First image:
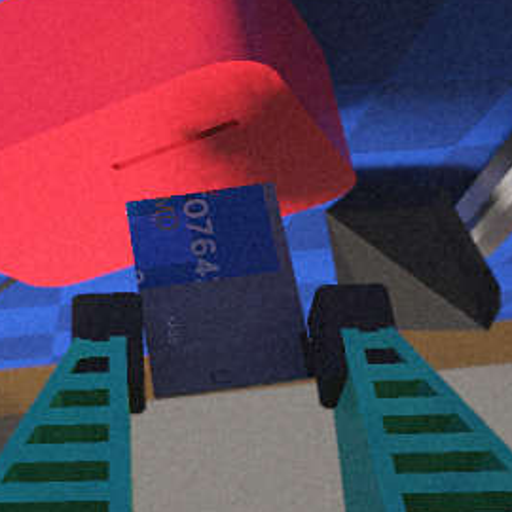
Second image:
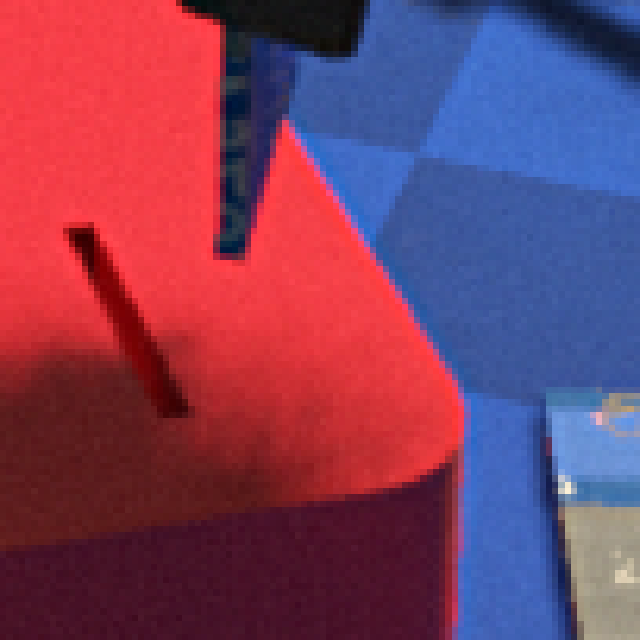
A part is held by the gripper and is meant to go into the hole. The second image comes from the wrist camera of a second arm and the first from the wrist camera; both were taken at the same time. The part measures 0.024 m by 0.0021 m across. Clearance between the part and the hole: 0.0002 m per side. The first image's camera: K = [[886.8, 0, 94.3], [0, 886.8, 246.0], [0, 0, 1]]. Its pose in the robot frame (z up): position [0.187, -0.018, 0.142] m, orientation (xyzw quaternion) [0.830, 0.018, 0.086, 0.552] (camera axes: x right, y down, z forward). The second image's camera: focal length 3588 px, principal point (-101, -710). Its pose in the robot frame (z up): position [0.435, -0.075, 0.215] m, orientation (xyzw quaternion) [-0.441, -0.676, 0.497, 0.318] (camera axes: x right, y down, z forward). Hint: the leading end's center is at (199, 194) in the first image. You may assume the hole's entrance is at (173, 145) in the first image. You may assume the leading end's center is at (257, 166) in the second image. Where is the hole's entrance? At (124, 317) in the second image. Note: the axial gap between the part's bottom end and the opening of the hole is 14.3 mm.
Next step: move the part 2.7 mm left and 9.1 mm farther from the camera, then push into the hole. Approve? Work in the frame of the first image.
Not yet. Roll the part 27.3° counterclockwise, as seen from its tail end. Then make that move, and push it straight in.
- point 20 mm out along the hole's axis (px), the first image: (192, 249)
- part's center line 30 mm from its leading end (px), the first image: (232, 375)
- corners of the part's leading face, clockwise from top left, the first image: (125, 201), (273, 181), (272, 186), (125, 206)
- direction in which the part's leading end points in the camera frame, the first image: [-0.12, -0.92, 0.38]
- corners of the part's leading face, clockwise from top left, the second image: (267, 77), (296, 80), (246, 264), (214, 260)
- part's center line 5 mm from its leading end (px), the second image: (258, 101)
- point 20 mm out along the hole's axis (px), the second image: (127, 64)
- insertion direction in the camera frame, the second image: [0.01, 0.95, 0.30]
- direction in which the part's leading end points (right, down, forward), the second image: [0.01, 0.95, 0.30]
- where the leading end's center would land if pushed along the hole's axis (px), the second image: (252, 347)
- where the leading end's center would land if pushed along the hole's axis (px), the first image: (184, 117)
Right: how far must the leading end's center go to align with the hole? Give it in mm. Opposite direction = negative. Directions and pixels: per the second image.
-9.0
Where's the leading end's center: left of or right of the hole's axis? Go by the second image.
right
